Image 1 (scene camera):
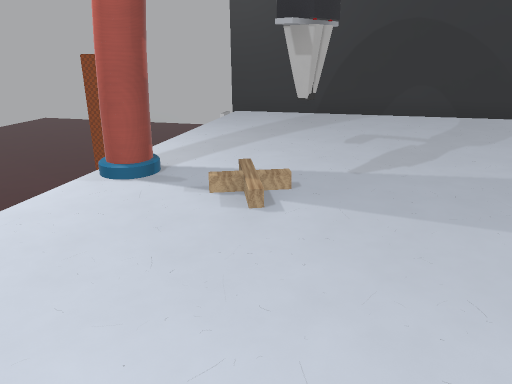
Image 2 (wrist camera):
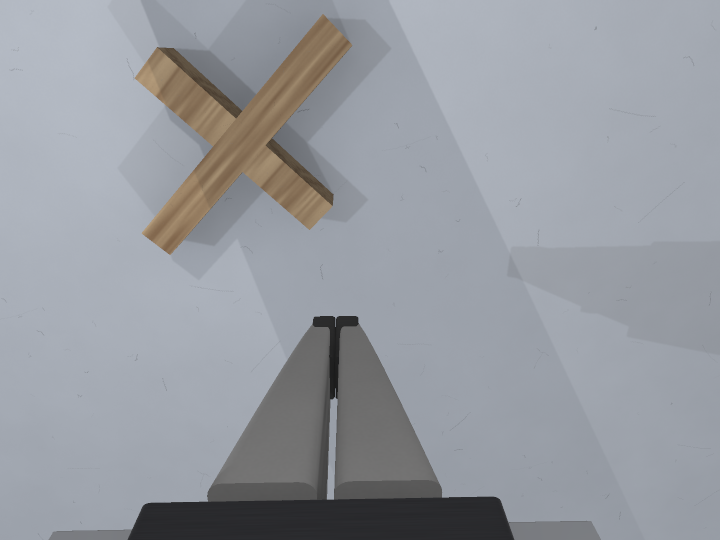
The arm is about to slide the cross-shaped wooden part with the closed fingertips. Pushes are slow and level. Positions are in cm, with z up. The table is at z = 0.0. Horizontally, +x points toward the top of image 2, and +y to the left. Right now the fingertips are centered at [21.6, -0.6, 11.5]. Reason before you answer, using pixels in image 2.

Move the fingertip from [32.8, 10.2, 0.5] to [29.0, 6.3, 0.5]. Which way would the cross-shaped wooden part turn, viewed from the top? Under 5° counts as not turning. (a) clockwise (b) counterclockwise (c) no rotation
Center of mass: [243, 142]
Path: [106, 11] to [200, 95]
Looking along the push, its line passes 0.1 cm left of the center of mass.
That leaves almost no lever to turn it.
Answer: c
